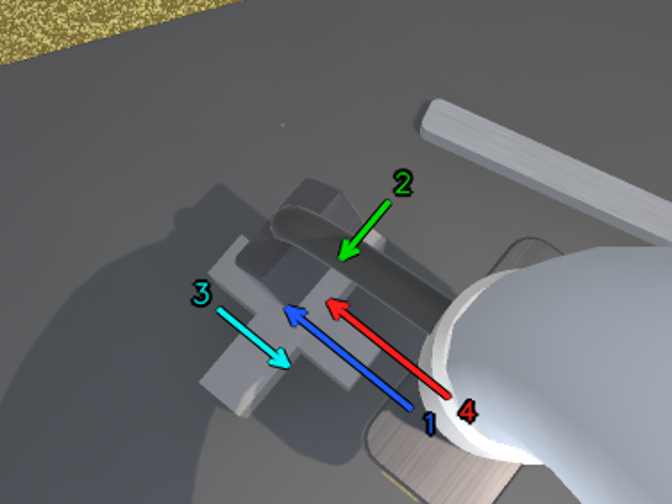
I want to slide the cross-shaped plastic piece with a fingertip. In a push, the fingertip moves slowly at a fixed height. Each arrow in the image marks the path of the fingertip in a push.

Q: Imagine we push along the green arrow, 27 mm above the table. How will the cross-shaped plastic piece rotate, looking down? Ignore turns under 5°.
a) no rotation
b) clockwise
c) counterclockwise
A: a

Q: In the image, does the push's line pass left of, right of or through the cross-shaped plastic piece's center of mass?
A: Through it

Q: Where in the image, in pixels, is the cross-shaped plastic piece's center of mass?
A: [296, 314]
